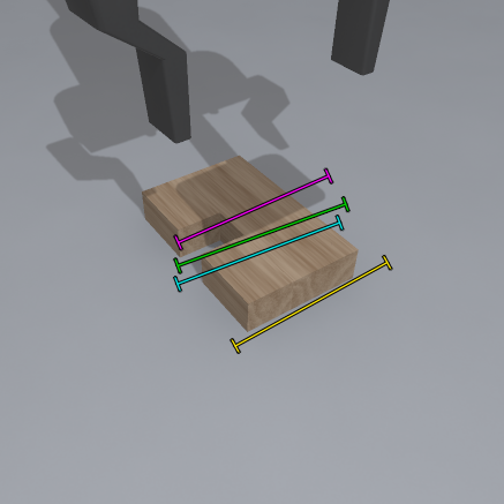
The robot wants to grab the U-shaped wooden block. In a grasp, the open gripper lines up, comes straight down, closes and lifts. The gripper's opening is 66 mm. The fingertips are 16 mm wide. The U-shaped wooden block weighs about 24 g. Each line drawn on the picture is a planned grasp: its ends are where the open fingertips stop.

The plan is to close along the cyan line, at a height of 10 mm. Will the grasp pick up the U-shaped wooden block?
Yes
